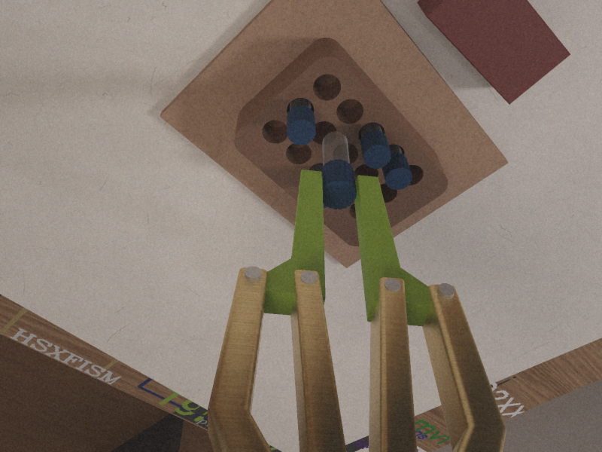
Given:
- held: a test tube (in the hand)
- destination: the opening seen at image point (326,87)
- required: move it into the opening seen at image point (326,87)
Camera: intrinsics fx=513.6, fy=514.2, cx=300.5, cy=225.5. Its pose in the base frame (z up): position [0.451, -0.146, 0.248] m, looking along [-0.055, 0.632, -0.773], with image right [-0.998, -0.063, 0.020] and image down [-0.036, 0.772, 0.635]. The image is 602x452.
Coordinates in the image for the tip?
(334, 141)

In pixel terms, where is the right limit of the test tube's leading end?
(346, 140)

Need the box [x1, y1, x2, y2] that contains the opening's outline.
[313, 74, 340, 100]

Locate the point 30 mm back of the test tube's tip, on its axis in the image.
(337, 182)

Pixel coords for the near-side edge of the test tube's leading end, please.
(333, 131)

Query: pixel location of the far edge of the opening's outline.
(328, 100)

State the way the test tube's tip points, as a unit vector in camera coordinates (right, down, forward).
[0.02, -0.63, 0.77]

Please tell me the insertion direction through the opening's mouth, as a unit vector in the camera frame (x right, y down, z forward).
[-0.02, -0.63, 0.77]

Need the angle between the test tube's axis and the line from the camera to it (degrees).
30°

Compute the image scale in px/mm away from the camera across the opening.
2.0

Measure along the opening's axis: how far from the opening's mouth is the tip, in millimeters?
38.6 mm

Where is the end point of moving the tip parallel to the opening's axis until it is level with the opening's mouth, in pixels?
(329, 100)

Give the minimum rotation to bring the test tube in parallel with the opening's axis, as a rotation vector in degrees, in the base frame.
[0, -2, 0]

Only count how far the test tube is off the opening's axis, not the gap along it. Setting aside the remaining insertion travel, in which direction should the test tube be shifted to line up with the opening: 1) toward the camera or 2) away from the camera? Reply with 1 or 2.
1

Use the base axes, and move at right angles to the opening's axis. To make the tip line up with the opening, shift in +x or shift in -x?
+x

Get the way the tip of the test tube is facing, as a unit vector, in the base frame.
[-0.04, 0.00, -1.00]

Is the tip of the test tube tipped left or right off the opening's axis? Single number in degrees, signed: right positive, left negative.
2

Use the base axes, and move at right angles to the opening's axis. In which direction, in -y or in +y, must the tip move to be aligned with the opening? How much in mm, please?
-y, 6.2 mm

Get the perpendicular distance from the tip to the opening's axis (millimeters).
6.4 mm

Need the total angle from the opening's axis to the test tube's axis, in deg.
2°
